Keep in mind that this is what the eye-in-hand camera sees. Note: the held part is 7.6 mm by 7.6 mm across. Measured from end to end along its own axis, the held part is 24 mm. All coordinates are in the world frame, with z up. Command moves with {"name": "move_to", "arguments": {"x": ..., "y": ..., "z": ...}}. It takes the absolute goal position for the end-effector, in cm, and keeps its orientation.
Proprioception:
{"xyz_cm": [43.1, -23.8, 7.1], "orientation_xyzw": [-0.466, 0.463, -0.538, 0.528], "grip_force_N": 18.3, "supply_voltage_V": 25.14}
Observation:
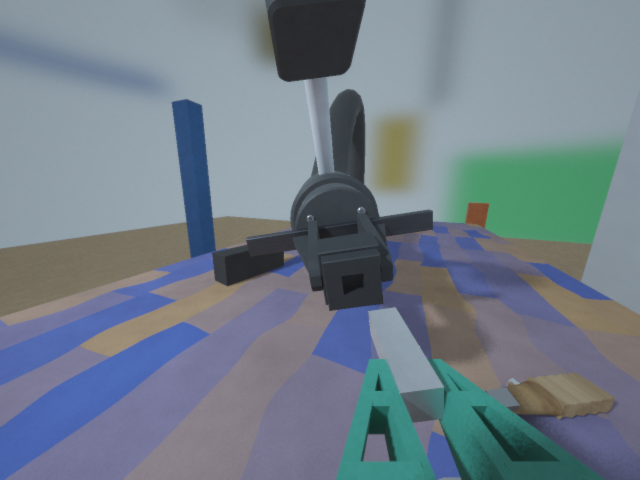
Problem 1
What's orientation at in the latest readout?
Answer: [-0.466, 0.463, -0.538, 0.528]

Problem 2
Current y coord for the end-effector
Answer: -23.8 cm
